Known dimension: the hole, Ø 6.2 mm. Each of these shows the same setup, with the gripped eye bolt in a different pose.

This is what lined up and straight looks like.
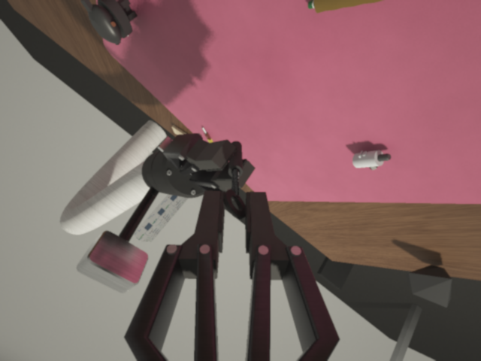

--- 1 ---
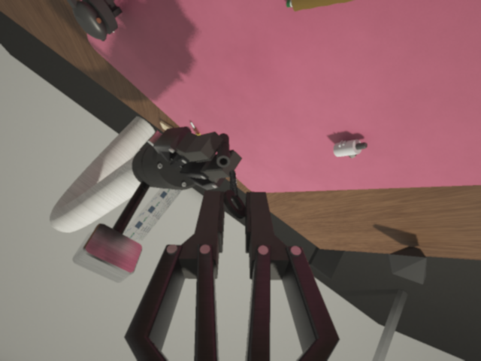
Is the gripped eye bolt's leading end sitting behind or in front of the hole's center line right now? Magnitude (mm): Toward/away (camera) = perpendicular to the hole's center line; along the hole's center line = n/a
0.6 mm behind
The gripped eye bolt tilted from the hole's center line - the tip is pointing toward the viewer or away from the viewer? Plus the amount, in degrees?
2 deg away
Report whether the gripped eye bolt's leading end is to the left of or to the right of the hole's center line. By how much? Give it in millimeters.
6.6 mm right

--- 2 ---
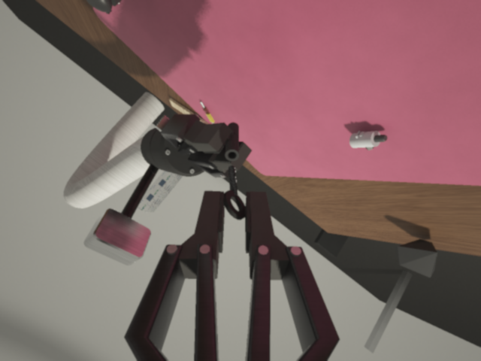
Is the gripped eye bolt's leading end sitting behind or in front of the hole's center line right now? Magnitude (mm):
2.8 mm behind
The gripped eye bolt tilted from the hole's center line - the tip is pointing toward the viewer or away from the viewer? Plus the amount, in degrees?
1 deg away

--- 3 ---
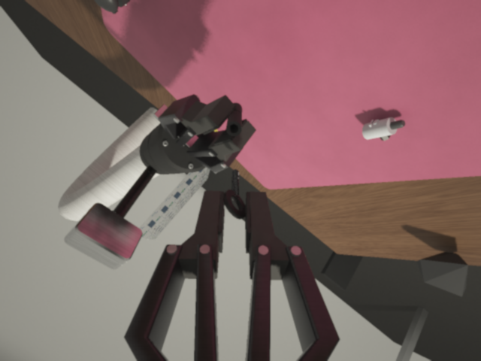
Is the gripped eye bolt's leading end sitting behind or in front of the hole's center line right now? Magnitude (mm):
31.5 mm behind
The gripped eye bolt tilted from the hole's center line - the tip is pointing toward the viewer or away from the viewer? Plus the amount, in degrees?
0 deg
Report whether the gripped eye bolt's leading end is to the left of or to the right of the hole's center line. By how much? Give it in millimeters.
3.4 mm right

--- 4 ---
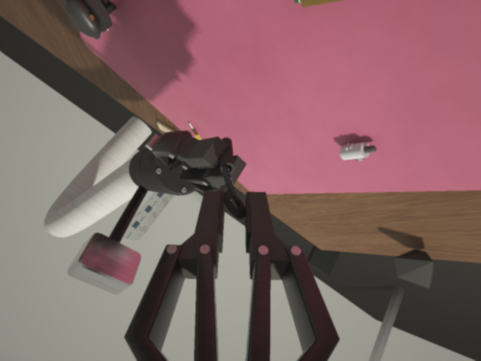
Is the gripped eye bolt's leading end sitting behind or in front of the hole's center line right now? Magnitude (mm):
1.3 mm in front
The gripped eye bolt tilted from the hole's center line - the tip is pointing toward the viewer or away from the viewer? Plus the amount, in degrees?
3 deg toward
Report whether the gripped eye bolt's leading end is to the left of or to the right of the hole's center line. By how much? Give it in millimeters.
1.8 mm left

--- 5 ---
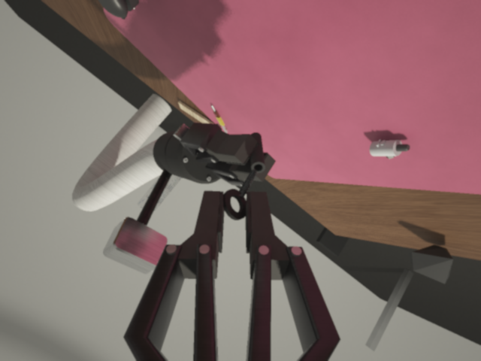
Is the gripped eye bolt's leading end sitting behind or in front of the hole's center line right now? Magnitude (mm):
1.0 mm in front
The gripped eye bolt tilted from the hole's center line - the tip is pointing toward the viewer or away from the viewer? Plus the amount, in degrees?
8 deg away
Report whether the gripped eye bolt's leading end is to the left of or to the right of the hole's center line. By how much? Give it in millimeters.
3.3 mm left

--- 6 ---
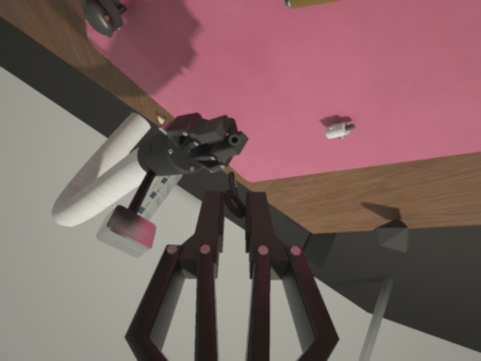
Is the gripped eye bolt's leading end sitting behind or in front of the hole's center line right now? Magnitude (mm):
1.7 mm behind
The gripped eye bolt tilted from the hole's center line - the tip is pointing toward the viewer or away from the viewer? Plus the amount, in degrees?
5 deg away
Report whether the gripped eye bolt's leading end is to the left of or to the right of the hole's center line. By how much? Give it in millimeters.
7.9 mm left
